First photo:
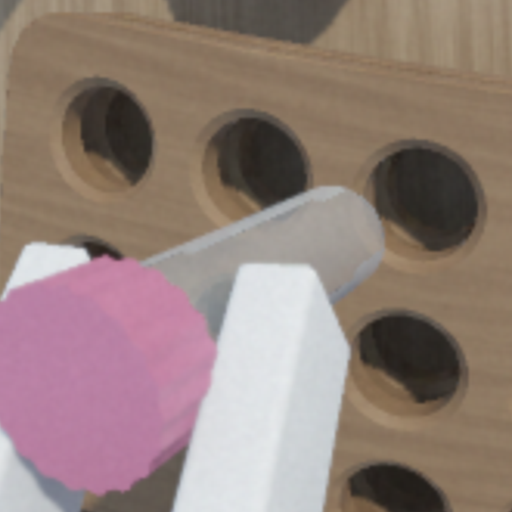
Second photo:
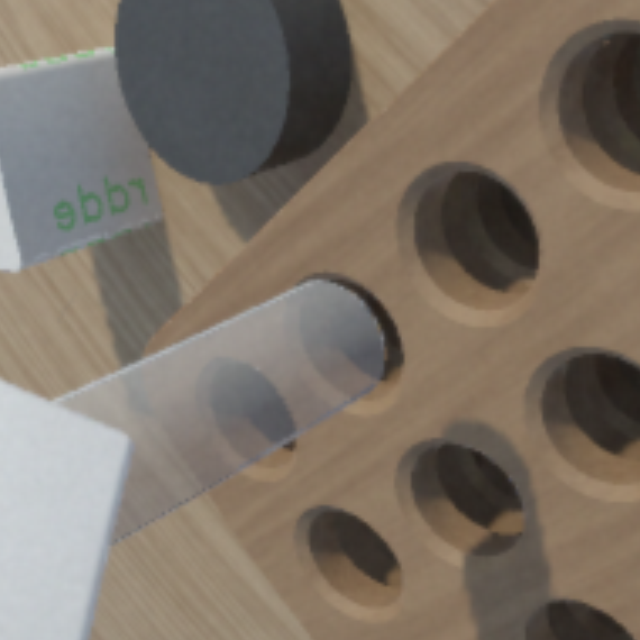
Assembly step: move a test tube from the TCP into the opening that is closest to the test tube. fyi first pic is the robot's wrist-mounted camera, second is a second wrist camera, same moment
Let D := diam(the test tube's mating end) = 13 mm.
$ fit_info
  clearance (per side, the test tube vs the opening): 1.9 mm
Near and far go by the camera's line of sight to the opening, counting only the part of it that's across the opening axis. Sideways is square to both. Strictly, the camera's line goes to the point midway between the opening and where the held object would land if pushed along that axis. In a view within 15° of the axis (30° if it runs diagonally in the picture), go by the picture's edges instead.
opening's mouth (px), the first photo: (417, 207)
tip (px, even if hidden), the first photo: (337, 235)
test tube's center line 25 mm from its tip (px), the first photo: (257, 282)
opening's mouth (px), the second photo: (467, 245)
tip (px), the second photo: (340, 336)
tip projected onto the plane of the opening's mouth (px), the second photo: (438, 279)
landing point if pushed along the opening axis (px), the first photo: (373, 206)

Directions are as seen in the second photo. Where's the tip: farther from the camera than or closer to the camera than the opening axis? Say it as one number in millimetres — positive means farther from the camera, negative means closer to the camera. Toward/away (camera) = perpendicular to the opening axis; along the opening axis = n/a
6

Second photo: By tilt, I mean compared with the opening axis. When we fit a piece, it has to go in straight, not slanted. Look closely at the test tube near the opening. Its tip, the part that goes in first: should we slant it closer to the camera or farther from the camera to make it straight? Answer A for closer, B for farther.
B

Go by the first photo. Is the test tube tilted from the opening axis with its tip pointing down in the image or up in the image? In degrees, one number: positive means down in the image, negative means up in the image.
1

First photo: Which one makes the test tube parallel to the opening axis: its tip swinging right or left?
left

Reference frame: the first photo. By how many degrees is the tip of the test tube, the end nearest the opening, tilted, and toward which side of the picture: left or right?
3° to the right
